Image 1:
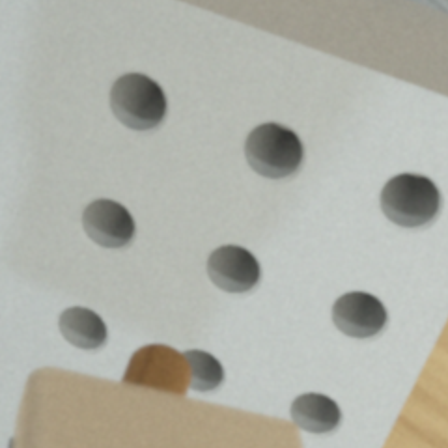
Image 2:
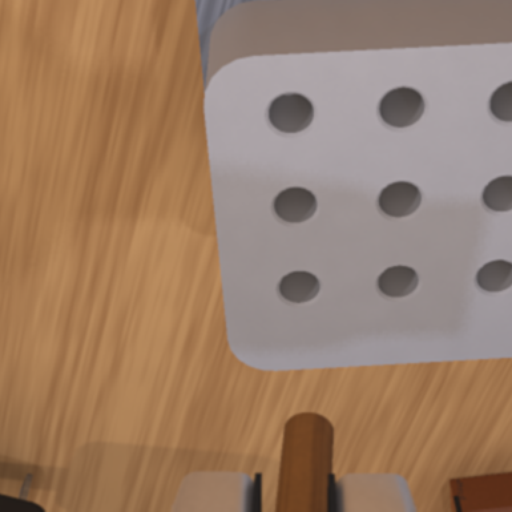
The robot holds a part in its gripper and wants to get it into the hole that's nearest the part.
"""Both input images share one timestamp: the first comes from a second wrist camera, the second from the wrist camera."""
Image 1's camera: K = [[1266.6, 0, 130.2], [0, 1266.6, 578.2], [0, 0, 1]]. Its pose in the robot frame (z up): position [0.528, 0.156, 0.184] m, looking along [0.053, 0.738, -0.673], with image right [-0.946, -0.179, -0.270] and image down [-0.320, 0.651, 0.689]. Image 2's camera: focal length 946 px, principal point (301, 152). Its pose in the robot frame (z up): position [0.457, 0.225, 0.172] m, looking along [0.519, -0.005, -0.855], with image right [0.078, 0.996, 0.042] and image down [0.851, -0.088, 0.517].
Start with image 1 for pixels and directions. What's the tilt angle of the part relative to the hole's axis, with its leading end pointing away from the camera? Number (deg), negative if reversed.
6
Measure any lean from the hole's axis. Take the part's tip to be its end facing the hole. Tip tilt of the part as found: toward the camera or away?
As found, the tip is tilted 6° away from the camera.
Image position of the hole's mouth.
(272, 153)
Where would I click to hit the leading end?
(159, 372)
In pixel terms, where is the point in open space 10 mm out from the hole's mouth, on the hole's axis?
(252, 199)
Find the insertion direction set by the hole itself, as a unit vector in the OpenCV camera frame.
[0.27, -0.69, 0.67]
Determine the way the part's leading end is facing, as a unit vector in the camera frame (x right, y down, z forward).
[0.19, -0.64, 0.75]
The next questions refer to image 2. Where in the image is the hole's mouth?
(295, 207)
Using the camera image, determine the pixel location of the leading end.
(308, 431)
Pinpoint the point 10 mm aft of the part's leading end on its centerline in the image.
(303, 504)
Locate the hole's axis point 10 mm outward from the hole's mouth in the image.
(298, 248)
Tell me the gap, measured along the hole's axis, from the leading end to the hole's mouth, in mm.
41 mm
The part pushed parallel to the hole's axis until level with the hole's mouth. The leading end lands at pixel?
(295, 216)
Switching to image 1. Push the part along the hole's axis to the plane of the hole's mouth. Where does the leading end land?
(258, 147)
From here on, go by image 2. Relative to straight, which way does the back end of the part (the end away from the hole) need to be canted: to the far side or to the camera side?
Far side
